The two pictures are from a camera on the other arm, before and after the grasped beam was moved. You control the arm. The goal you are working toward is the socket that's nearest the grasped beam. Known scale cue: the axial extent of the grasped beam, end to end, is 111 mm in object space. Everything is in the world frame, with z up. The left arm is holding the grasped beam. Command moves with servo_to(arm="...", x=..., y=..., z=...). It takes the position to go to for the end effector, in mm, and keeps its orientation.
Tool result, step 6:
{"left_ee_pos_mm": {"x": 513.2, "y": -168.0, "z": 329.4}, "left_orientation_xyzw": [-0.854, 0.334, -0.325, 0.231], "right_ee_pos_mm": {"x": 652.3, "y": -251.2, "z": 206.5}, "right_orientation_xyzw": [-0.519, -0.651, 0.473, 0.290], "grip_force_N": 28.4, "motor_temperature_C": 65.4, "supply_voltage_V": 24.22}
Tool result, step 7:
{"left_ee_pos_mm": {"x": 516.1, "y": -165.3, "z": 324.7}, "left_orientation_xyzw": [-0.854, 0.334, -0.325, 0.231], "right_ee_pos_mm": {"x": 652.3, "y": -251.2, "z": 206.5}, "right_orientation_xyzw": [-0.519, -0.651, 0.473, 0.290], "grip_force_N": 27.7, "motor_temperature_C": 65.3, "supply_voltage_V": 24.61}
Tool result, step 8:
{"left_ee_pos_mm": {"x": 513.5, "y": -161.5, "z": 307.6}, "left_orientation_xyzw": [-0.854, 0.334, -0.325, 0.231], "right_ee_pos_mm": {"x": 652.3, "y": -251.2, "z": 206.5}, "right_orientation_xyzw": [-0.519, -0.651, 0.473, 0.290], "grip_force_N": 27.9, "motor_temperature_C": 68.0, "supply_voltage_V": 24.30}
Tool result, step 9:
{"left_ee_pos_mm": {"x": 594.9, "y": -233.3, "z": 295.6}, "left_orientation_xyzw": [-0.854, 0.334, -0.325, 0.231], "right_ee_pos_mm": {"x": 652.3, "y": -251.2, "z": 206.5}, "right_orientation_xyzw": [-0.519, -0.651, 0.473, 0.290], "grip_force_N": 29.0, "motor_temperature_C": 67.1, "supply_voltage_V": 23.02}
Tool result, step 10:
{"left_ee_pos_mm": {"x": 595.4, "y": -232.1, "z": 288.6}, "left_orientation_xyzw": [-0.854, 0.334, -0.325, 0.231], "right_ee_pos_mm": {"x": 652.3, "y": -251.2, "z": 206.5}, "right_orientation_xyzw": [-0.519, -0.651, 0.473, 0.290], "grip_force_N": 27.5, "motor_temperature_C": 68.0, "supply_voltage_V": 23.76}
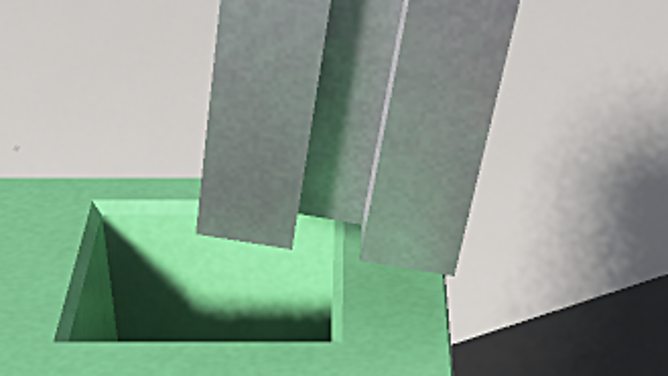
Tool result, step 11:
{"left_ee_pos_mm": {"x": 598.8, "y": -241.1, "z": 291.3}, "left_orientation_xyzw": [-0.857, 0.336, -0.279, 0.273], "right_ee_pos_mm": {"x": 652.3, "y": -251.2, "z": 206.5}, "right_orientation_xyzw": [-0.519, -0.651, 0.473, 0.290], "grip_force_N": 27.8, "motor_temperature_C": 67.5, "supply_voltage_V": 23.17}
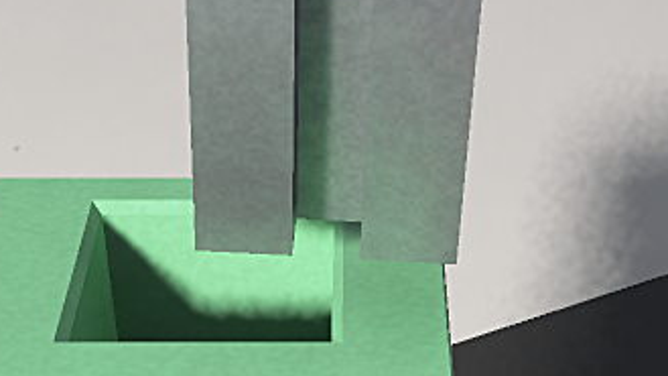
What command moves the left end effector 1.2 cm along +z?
servo_to(arm="left", x=598.8, y=-241.1, z=303.3)
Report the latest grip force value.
27.8 N
